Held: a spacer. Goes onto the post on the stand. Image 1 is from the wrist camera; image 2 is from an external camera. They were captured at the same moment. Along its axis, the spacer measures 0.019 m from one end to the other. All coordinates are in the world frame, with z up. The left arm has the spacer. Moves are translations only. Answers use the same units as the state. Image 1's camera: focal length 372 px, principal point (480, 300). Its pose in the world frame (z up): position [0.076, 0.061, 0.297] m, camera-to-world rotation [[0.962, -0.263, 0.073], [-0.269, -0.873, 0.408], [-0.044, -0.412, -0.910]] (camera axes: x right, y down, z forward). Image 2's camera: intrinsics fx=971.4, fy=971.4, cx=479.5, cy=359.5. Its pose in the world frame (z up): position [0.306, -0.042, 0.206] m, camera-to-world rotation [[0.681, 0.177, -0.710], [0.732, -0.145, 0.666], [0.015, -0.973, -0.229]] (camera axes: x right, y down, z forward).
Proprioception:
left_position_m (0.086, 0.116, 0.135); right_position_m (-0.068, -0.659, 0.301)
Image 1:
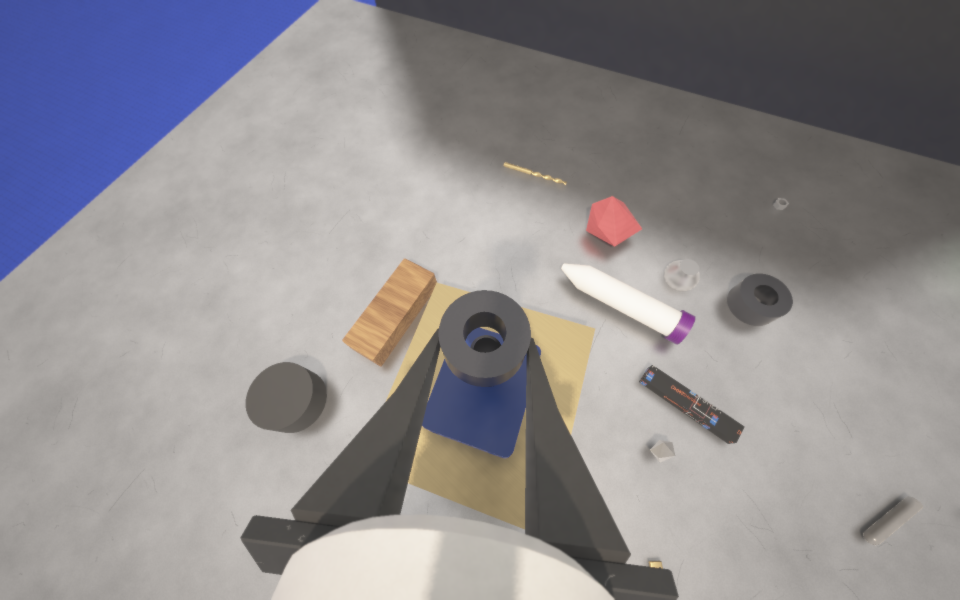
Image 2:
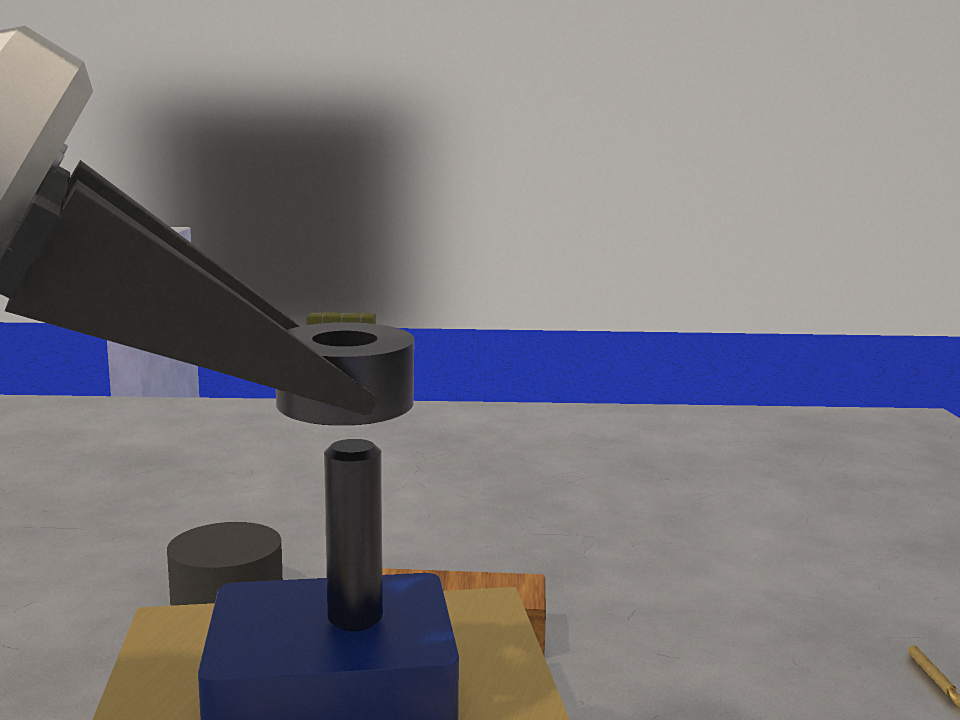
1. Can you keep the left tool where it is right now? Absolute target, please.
(0.086, 0.116, 0.135)
